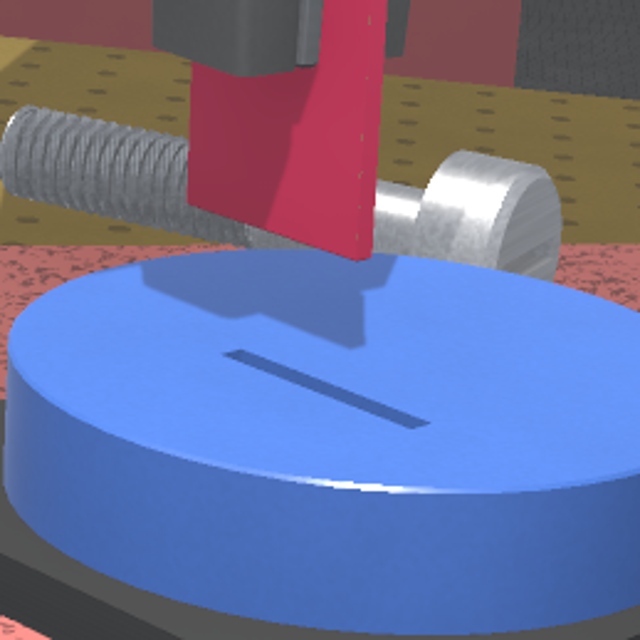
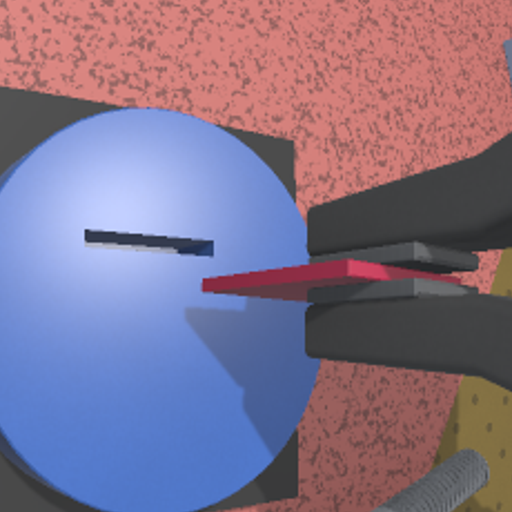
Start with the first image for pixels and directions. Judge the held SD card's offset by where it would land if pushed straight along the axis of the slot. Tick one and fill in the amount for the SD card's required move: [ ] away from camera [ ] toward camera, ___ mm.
Toward camera, 16.2 mm
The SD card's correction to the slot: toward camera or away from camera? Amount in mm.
Toward camera, 16.2 mm.
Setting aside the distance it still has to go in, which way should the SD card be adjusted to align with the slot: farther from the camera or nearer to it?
Nearer
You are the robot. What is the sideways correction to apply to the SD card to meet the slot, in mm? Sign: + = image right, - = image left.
+5.6 mm
